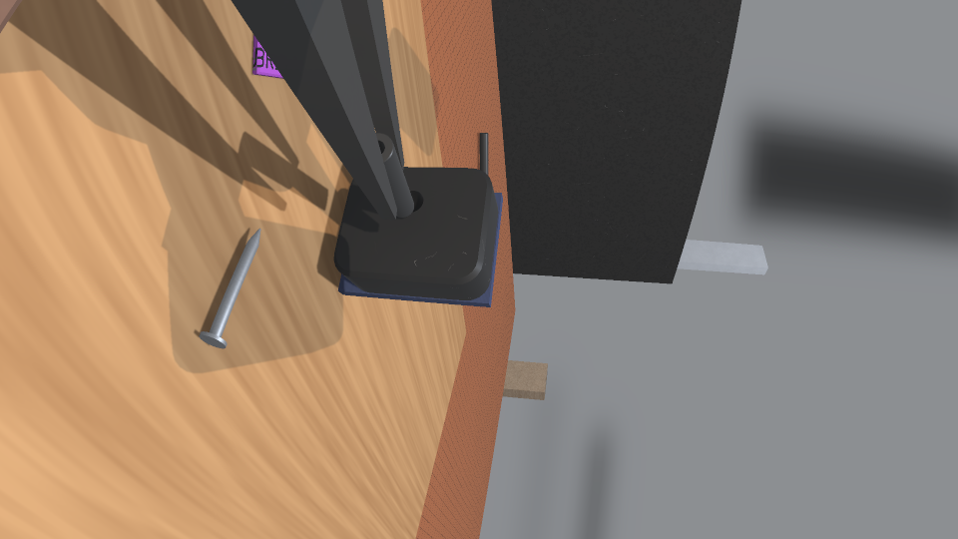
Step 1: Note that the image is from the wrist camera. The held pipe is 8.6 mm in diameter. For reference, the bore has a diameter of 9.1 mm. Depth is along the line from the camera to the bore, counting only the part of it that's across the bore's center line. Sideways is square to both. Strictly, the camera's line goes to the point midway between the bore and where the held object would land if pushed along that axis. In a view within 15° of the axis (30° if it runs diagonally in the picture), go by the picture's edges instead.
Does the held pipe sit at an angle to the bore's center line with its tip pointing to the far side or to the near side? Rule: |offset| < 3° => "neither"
Far side
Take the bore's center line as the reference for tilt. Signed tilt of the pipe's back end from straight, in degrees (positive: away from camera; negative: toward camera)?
-16°
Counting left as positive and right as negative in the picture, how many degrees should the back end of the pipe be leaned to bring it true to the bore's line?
3°
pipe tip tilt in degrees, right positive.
-3
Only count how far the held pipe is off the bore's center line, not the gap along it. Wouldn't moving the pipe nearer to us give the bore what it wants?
No
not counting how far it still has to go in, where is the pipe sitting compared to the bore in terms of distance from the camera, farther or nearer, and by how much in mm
nearer, 2.7 mm
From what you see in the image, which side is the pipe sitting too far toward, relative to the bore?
The left
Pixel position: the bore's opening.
(411, 201)
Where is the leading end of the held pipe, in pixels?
(402, 206)
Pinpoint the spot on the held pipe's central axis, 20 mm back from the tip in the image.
(395, 190)
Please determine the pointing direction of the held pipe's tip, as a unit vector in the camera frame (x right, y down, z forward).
[-0.04, 0.13, 0.99]
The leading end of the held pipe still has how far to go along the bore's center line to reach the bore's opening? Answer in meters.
0.0050 m
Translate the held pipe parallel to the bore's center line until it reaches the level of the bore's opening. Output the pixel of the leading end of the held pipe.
(406, 211)
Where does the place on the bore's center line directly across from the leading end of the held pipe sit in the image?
(408, 195)
